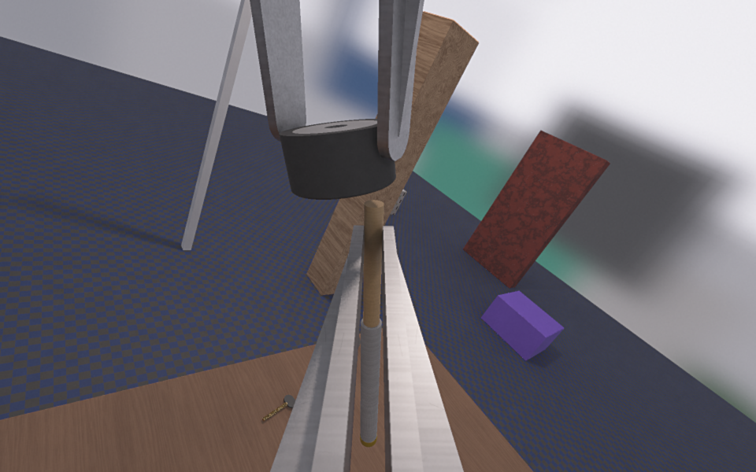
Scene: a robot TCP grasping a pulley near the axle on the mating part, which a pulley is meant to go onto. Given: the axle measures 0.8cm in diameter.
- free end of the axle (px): x=374, y=203
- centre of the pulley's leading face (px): x=344, y=183
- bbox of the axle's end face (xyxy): [364, 200, 383, 207]
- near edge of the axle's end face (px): x=374, y=207
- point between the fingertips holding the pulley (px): x=338, y=149
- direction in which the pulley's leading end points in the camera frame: [0.10, 0.91, 0.41]
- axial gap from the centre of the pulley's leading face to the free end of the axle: 7.6 mm
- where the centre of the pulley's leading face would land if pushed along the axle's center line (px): x=344, y=201
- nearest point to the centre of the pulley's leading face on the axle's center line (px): x=374, y=185
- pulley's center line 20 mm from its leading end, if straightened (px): x=343, y=131
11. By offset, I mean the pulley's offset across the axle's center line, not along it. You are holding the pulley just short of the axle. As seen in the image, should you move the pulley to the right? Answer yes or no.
Yes
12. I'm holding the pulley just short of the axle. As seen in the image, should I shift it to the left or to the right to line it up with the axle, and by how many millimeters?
To the right, 11.8 mm
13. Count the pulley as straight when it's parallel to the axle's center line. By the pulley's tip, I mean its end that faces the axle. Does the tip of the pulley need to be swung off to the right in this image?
No.
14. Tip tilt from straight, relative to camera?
5° toward the camera.
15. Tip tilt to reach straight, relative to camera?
5° away from the camera.
